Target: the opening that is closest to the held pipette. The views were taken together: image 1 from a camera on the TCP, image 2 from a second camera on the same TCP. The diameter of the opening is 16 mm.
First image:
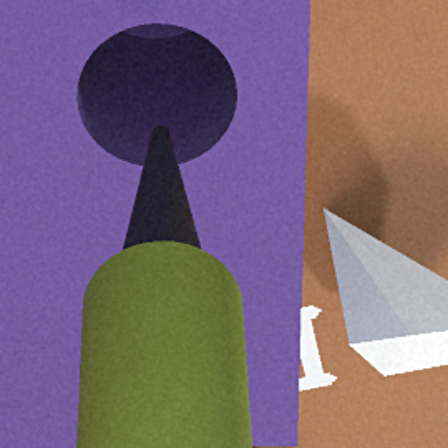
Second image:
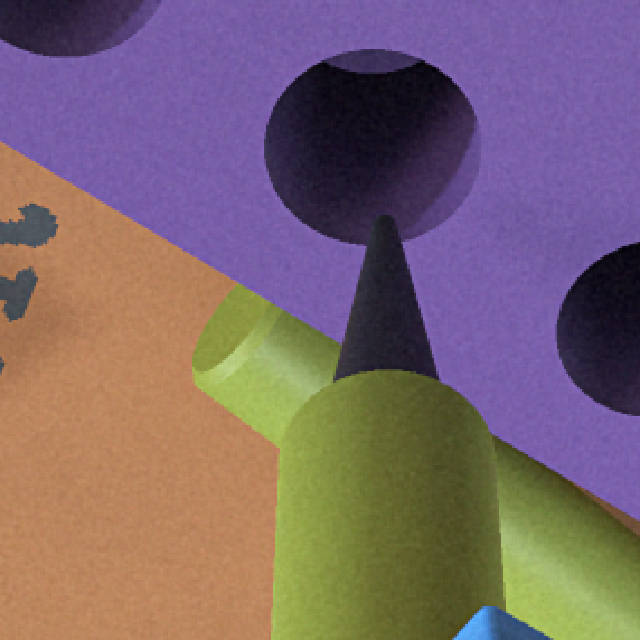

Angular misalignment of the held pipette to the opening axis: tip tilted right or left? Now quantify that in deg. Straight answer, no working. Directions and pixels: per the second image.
0°

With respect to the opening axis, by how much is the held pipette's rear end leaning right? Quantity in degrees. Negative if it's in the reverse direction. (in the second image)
0

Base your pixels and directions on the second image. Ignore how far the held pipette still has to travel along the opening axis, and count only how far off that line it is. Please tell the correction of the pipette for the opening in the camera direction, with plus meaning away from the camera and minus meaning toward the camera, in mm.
-1 mm

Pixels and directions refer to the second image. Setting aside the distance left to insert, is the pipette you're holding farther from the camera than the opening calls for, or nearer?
Farther

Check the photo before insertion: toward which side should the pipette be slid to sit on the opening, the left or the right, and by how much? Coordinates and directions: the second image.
The left, 1 mm

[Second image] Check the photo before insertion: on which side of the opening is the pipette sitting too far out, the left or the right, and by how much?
The right, 1 mm

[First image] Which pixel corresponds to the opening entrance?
(157, 97)

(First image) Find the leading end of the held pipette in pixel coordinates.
(160, 134)

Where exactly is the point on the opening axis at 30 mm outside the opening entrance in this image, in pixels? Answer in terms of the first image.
(158, 259)

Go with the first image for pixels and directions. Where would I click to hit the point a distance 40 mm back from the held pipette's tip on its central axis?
(163, 379)

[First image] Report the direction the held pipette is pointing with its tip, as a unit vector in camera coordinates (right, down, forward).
[0.00, -0.61, 0.79]

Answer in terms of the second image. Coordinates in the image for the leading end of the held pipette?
(384, 225)

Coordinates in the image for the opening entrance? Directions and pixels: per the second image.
(373, 149)

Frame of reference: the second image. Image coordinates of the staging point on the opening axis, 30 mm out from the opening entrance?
(374, 367)

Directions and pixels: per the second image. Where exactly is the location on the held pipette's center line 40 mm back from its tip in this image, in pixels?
(388, 556)

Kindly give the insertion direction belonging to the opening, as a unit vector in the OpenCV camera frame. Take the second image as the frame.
[0.00, -0.61, 0.79]

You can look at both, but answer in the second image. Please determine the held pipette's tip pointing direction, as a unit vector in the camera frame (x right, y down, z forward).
[0.00, -0.61, 0.79]

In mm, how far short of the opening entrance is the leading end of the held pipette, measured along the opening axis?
10 mm

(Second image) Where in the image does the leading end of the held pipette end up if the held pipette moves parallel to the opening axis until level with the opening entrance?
(383, 161)

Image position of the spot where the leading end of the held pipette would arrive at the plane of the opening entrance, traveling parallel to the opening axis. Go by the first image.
(160, 86)
